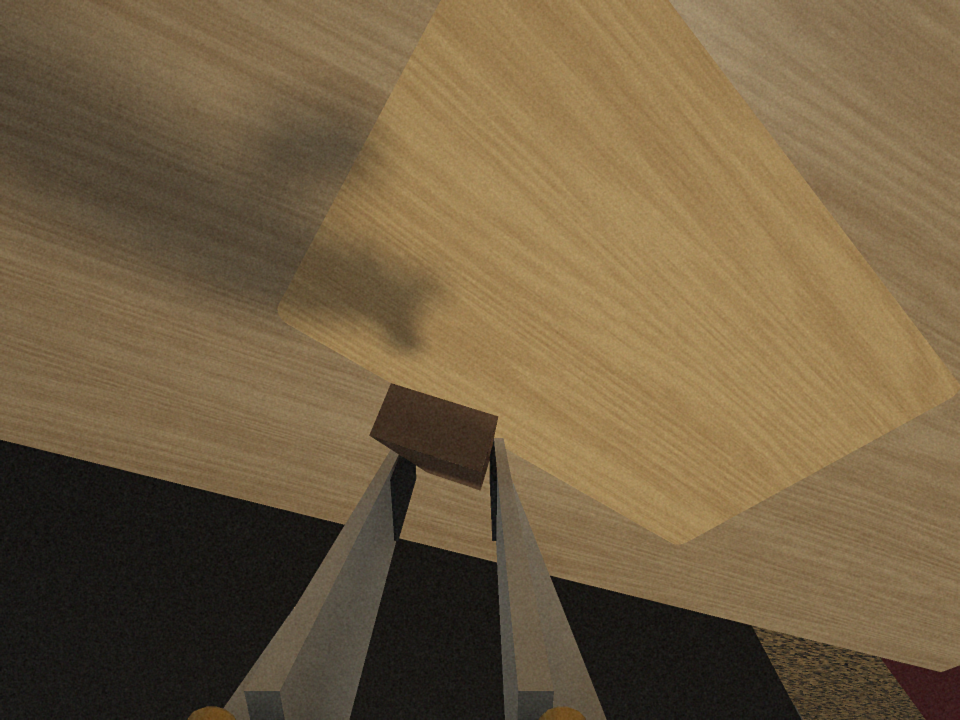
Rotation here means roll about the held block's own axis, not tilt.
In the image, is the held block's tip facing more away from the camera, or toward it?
away
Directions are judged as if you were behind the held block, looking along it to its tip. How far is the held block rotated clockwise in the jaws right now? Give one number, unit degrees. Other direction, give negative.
+18
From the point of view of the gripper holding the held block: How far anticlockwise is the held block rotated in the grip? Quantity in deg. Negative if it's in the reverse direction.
-18
